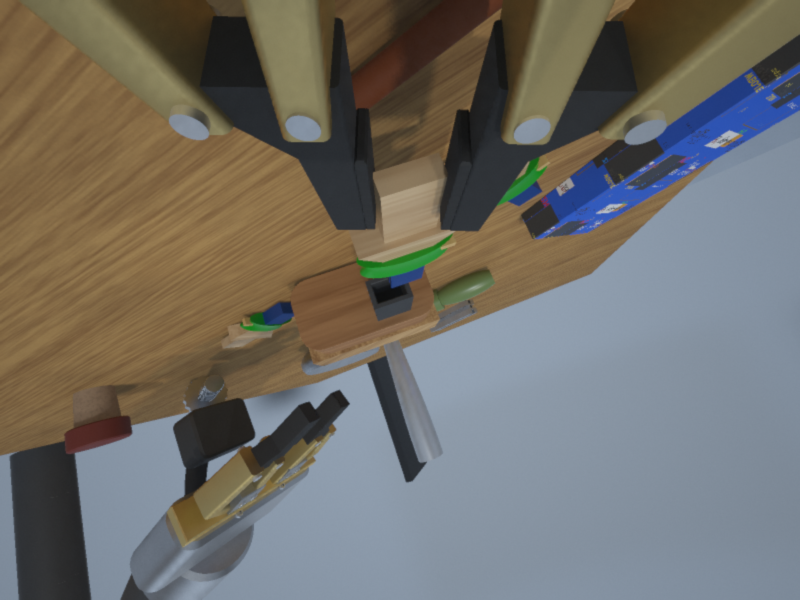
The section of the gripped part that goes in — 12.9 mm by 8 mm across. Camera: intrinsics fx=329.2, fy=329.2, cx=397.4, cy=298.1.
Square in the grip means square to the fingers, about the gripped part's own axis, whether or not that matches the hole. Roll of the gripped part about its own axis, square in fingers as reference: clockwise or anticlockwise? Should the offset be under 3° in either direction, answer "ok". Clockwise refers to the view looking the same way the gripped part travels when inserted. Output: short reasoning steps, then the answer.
Across its leading end, its midline runs from (389, 279) to (417, 269)
Square in the fingers, that would run from (388, 274) to (418, 274)
So it's rolled about 20° anticlockwise
Answer: anticlockwise

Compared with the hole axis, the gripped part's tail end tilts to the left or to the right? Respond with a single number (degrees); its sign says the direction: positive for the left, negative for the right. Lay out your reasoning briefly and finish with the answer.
Leading end at (403, 274)
50 mm back along its center line: (407, 213)
If it were straight, that would be at (407, 213)
The difference has a component of 0.0 px to the left
At about 3.87 px/mm, that's 0.0 / 3.87 = 0.0 mm
Its tail end leans asin(0.0 / 50) = 0° that way
Answer: 0

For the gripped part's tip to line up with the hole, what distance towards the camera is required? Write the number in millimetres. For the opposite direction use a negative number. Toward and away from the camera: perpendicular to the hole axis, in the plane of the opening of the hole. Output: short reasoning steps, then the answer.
Leading end at (403, 274), hole at (389, 288)
Gap along the axis ≈ 19.2 mm
Pushed straight in, it lands at (402, 287)
Its miss has a component of 1.0 px further from the camera
Scale that way ≈ 2.08 px/mm
Offset = 1.0 / 2.08 = 0.5 mm
Answer: +0.5

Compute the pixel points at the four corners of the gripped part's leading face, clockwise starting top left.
(386, 271), (414, 261), (420, 278), (392, 288)

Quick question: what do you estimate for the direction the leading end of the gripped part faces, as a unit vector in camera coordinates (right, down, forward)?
[-0.01, 0.25, 0.97]

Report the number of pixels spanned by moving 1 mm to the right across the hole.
2.2

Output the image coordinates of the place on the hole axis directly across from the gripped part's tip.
(388, 275)
